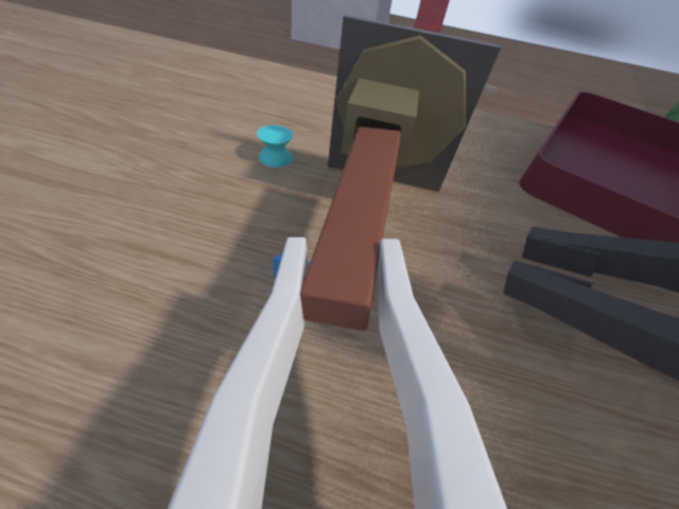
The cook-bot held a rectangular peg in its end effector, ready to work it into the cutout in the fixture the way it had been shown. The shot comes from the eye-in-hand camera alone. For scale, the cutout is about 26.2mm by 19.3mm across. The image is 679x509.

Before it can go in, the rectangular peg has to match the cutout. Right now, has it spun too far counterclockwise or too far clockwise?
counterclockwise

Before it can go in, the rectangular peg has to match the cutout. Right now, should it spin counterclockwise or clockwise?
clockwise

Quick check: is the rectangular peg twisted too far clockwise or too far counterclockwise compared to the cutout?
counterclockwise

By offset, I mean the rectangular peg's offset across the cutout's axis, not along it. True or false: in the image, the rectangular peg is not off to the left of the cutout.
True

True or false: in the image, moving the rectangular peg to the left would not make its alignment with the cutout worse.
True

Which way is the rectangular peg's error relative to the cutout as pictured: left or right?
Right

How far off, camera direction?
2 mm too far from the camera.

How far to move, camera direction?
2 mm toward the camera.

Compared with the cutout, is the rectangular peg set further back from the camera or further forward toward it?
Further back
